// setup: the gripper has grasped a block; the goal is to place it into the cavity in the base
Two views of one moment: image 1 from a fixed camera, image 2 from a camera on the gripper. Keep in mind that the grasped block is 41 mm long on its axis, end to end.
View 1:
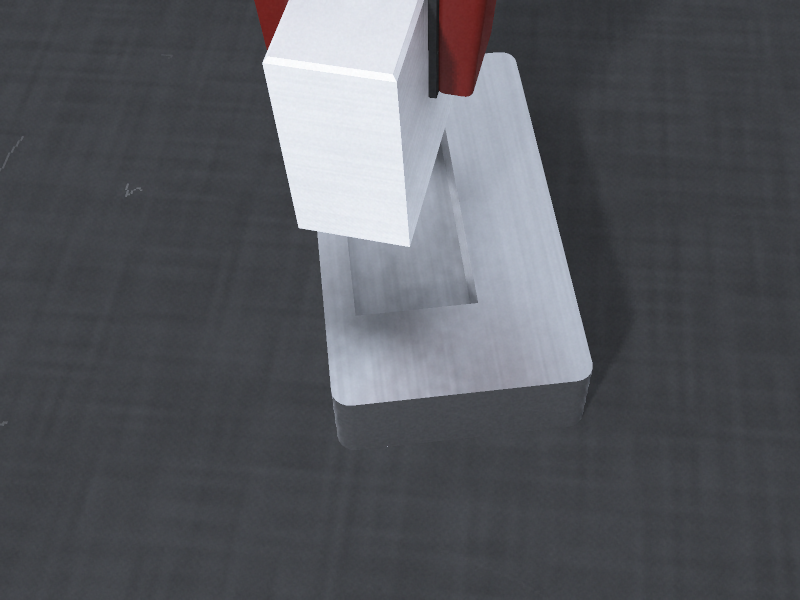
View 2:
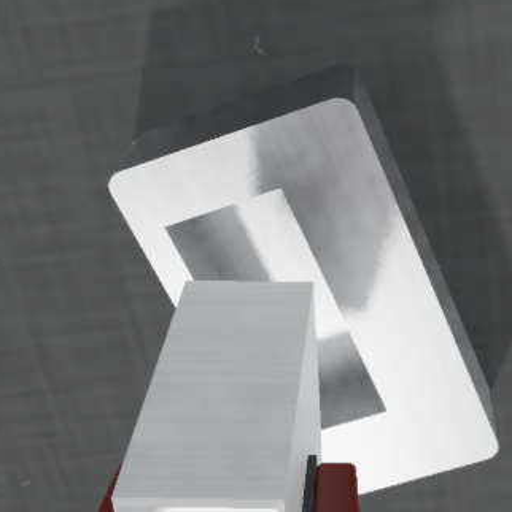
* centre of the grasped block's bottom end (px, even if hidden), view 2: [261, 398]
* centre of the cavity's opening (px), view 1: [400, 199]
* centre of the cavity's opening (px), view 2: [281, 324]
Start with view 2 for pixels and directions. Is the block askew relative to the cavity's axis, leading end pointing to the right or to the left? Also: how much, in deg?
0 degrees
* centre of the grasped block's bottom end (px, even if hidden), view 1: [390, 128]
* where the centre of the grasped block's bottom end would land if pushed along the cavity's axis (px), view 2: [274, 326]
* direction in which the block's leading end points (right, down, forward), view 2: [0.01, -0.47, 0.88]
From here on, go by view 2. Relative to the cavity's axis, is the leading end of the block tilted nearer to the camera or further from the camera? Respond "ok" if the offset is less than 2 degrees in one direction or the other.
nearer
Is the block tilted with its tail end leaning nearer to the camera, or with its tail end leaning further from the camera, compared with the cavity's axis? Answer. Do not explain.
further
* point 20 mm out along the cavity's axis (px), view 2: [269, 397]
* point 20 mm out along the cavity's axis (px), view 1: [398, 127]
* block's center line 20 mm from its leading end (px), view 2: [242, 498]
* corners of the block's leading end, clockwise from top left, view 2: [191, 281], [309, 282], [320, 499], [220, 498]
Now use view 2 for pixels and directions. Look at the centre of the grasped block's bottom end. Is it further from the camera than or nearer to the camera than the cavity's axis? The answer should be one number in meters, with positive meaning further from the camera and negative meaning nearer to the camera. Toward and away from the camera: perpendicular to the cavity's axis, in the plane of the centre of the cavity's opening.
0.0008
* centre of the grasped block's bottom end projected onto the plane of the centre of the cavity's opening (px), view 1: [393, 200]
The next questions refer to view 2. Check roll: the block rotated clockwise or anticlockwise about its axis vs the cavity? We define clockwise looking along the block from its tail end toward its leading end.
clockwise
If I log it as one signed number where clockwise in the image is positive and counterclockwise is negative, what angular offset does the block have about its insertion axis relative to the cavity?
20°
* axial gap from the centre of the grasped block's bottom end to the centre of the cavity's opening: 0.0199 m
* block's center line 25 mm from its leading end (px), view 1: [381, 28]
